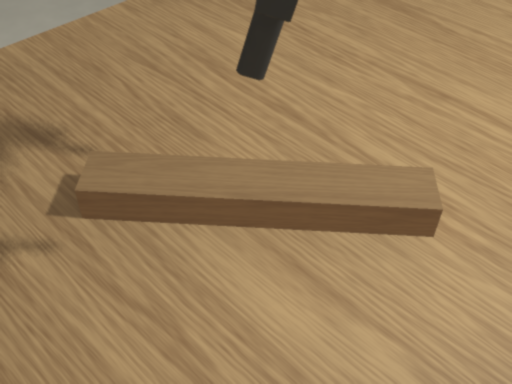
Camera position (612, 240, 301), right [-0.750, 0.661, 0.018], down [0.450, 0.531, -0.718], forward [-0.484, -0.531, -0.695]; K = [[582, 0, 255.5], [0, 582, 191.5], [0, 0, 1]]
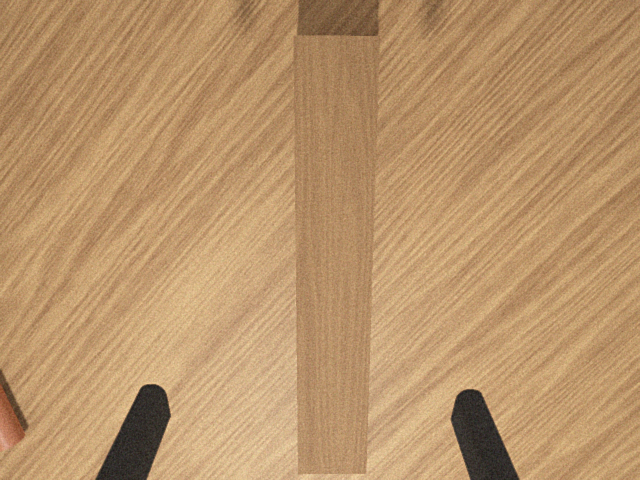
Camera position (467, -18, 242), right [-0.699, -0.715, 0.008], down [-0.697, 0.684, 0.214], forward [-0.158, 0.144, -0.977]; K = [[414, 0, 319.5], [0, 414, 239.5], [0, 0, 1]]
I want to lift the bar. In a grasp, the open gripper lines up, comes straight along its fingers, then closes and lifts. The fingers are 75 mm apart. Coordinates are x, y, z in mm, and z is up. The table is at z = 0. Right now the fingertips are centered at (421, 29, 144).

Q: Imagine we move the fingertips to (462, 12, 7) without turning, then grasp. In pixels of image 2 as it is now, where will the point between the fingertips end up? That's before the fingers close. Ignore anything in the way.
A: (285, 195)

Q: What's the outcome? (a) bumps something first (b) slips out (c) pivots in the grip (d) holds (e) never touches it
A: a

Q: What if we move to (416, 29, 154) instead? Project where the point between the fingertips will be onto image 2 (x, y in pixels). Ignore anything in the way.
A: (327, 442)

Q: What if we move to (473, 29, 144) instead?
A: (165, 271)

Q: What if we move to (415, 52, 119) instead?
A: (276, 413)

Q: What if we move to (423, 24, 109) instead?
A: (319, 330)
